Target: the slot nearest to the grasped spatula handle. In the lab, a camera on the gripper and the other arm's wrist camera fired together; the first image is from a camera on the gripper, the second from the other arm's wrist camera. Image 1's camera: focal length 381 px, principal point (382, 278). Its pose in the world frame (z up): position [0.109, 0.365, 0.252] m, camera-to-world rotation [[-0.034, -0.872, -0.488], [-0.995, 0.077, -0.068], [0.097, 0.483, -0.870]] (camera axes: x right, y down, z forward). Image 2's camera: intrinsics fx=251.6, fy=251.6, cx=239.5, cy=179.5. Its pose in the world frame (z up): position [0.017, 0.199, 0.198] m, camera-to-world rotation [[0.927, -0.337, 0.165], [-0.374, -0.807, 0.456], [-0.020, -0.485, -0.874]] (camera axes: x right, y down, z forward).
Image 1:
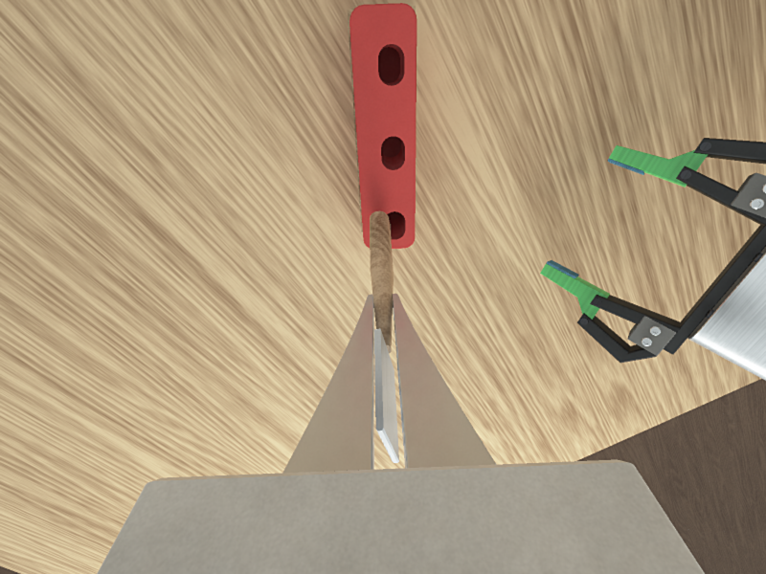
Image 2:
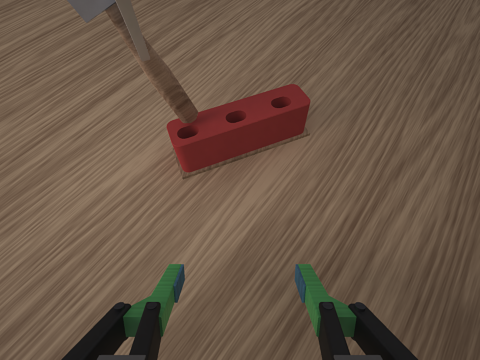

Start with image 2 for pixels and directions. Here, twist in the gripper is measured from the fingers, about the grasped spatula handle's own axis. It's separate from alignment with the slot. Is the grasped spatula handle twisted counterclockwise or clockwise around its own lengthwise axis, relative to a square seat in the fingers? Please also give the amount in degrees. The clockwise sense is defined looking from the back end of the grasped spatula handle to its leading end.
10 degrees counterclockwise

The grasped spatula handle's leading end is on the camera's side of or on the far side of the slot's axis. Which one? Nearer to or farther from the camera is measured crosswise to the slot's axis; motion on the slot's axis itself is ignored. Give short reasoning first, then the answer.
Image 2: leading end at (192, 119), slot at (188, 132)
Image 1: leading end at (379, 218), slot at (394, 225)
Let g be the gap along the axis, d the offset away from image 2's camera, and s the offset to the right in image 2
s ≈ 6.0 mm
In image 2 it looks 9.1 mm out along the axis: 0.72 g + 0.7 d - 0.01 s = 9.1
In image 1 it looks -8.0 mm across the axis (right is positive): -0.98 d + 0.17 s = -8.0
Solving: g = 3.8 mm, d = 9.2 mm
Answer: Far side

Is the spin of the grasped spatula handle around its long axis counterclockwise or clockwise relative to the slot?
Counterclockwise

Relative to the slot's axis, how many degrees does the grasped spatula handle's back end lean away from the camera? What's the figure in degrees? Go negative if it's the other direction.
-1

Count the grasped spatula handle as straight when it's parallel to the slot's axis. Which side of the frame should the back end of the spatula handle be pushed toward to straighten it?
Right

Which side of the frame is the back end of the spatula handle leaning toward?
Left

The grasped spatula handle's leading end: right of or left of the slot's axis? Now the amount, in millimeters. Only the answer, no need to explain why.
6.0 mm right

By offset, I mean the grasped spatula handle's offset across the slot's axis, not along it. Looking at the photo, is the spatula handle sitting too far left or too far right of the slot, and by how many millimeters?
Too far right, 6.0 mm
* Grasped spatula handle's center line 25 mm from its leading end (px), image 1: (380, 245)
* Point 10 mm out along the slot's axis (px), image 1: (395, 232)
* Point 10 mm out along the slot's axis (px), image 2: (185, 123)
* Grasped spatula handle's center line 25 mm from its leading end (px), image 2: (176, 97)
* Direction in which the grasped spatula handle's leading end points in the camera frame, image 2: [0.30, 0.43, 0.85]
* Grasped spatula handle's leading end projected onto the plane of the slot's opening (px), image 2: (193, 122)
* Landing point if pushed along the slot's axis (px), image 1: (379, 216)

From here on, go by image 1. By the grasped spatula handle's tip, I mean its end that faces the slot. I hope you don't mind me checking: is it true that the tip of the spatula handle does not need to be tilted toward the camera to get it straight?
Yes

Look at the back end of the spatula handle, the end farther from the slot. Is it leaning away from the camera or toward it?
Away
